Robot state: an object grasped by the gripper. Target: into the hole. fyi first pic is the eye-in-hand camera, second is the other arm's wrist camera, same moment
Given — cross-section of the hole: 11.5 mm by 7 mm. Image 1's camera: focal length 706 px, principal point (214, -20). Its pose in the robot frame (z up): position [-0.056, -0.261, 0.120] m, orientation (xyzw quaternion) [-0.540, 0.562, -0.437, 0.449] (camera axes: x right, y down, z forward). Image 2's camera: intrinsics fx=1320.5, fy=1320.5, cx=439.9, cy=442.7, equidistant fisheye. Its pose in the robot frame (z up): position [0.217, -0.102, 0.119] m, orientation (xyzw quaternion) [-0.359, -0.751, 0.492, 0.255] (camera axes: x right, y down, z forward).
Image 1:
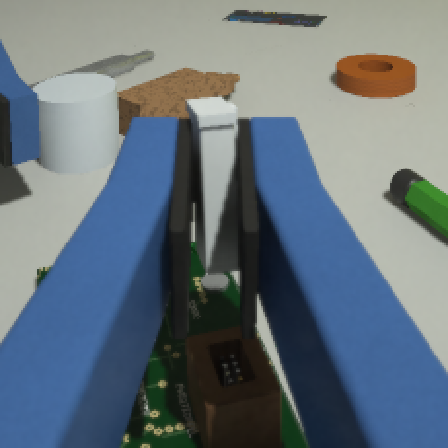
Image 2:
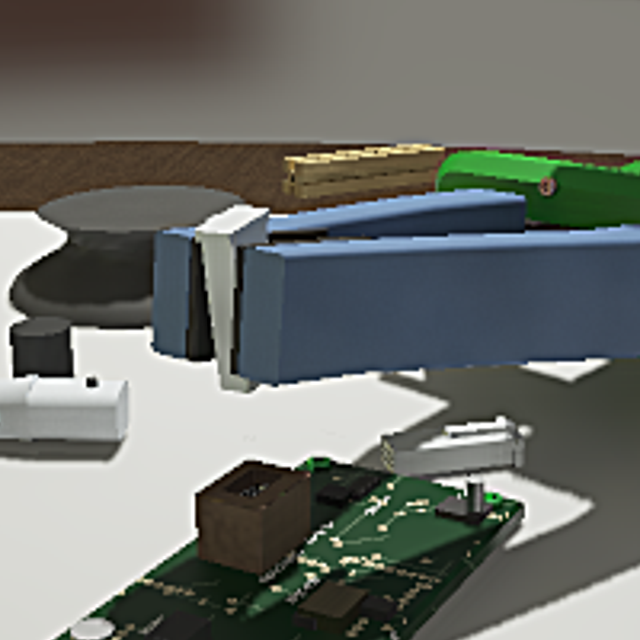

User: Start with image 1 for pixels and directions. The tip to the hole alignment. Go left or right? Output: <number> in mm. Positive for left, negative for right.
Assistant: -2.0

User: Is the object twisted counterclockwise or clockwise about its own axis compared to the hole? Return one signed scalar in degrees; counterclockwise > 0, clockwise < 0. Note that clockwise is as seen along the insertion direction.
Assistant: -1

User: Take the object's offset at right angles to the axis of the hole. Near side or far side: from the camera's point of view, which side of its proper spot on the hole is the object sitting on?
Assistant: Far side

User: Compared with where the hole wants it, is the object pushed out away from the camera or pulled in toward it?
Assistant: Pushed out

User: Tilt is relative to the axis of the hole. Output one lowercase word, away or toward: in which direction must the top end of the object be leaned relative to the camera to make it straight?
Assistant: toward

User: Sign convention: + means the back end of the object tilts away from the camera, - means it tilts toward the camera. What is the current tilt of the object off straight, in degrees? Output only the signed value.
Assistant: +8

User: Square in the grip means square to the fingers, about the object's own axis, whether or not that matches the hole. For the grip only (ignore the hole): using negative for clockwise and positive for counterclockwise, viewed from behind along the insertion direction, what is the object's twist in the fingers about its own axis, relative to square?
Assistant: 12°

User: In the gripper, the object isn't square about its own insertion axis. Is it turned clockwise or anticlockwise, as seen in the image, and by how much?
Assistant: anticlockwise, 12°

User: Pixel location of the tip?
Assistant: (217, 260)

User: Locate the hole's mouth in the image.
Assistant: (231, 361)

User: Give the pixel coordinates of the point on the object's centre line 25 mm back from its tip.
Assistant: (211, 132)

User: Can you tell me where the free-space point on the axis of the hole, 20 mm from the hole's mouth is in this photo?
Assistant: (228, 270)

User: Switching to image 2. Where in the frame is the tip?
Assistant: (251, 379)

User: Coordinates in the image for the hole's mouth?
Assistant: (253, 482)

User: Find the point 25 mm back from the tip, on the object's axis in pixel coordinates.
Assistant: (235, 247)

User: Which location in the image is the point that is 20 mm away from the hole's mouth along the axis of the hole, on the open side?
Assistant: (250, 380)

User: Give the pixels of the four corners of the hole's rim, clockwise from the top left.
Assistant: (220, 490), (253, 467), (285, 475), (252, 498)

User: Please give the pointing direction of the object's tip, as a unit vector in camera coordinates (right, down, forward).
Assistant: [0.04, 0.87, 0.49]

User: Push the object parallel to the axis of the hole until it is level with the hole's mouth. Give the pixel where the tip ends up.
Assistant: (254, 488)

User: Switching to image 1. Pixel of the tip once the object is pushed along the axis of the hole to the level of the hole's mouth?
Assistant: (220, 355)
